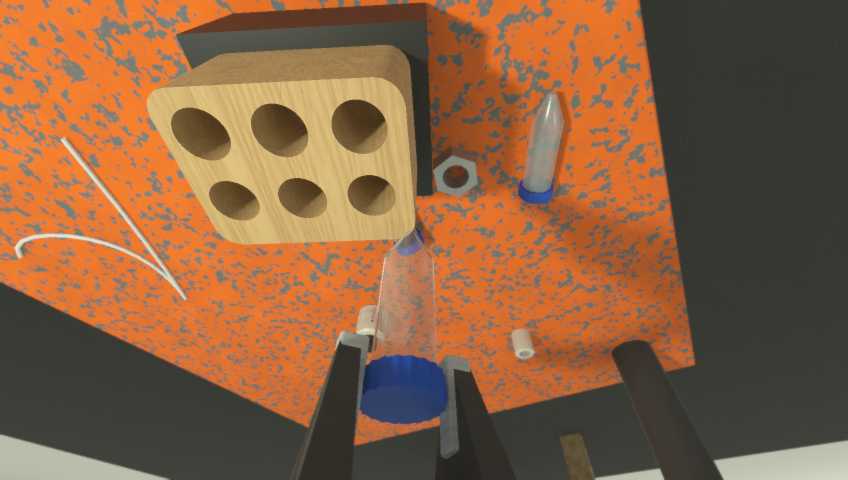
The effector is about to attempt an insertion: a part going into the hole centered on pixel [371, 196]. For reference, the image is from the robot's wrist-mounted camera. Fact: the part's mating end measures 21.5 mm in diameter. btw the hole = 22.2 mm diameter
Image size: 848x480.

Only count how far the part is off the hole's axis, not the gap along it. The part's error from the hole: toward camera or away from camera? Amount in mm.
Away from camera, 13 mm.
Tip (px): (410, 235)
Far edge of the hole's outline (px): (370, 215)
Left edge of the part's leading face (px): (404, 234)
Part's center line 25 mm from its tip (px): (408, 273)
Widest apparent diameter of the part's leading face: 11 px
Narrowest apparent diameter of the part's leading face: 9 px
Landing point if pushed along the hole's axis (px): (411, 223)
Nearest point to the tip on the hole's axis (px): (369, 207)
